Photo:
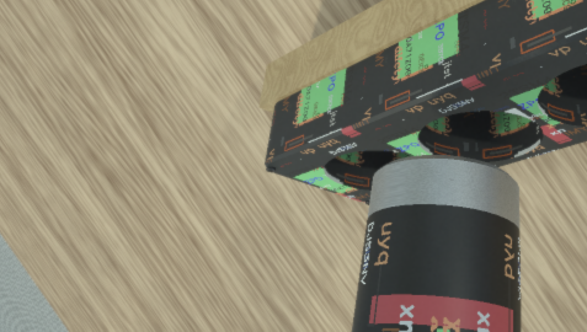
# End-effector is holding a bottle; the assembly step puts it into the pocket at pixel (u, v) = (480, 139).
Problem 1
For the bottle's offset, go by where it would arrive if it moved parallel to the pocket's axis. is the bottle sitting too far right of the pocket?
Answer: no
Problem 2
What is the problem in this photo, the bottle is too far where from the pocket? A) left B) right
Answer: A
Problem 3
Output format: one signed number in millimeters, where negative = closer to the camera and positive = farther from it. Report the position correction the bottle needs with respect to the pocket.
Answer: 28.8
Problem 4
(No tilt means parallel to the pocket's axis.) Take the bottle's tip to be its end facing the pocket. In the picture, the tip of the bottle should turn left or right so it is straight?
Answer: left
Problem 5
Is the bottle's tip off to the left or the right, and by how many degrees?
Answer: The right, 4.5°
